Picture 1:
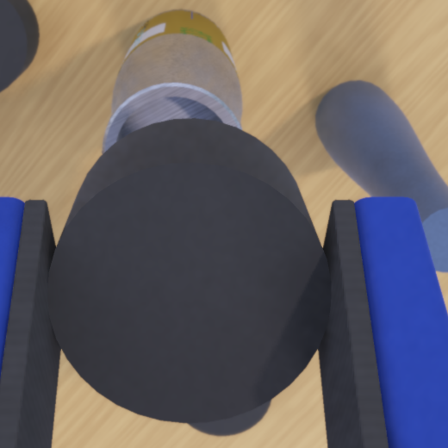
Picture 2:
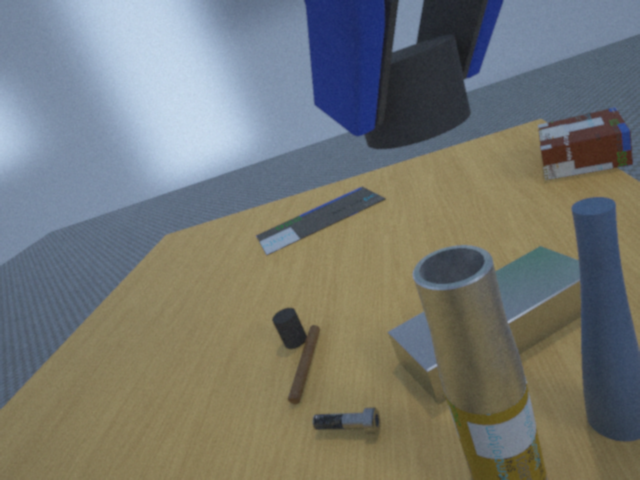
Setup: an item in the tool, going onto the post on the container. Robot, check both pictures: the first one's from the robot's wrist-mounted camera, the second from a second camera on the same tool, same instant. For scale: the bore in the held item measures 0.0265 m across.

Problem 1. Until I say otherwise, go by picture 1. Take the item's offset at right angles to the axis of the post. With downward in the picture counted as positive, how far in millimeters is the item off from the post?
-1.6 mm
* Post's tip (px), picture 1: (174, 155)
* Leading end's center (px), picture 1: (189, 233)
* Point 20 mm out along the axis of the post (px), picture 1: (171, 189)
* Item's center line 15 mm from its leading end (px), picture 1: (189, 279)
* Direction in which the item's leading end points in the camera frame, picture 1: [0.00, -0.35, 0.94]
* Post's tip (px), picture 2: (451, 265)
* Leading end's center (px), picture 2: (417, 128)
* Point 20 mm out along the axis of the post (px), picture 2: (435, 209)
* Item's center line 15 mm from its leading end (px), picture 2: (403, 75)
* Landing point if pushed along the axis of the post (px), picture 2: (452, 259)
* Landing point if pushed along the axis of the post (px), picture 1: (189, 146)

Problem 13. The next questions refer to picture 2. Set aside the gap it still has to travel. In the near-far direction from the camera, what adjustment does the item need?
Move it nearer the camera.

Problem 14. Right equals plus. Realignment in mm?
-1.0 mm
